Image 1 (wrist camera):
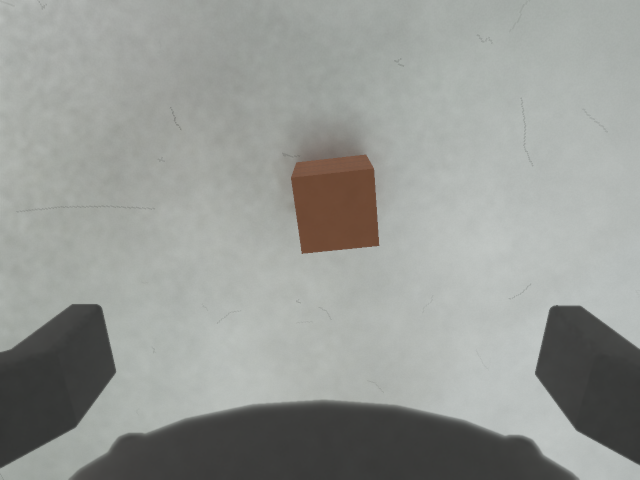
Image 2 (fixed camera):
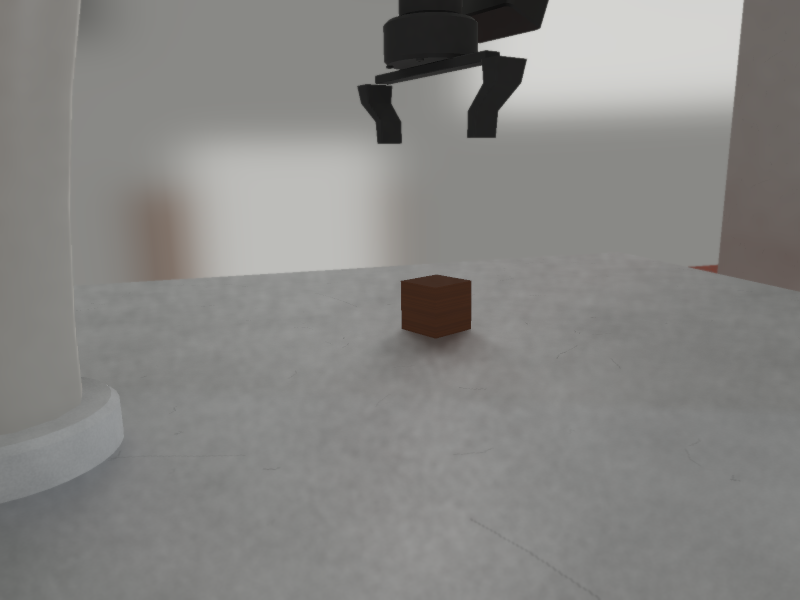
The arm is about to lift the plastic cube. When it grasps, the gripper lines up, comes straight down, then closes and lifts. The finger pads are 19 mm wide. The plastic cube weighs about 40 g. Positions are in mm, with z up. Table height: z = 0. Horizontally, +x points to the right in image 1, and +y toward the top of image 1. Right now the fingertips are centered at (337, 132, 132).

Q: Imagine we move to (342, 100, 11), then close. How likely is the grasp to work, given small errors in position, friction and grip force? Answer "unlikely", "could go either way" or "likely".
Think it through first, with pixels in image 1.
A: Open fingertips: (242, 256) and (424, 256)
Their height above the table: 11 mm
Way in: clear.
Between the pads: nothing. They close 3 mm to the side of it.
Answer: unlikely
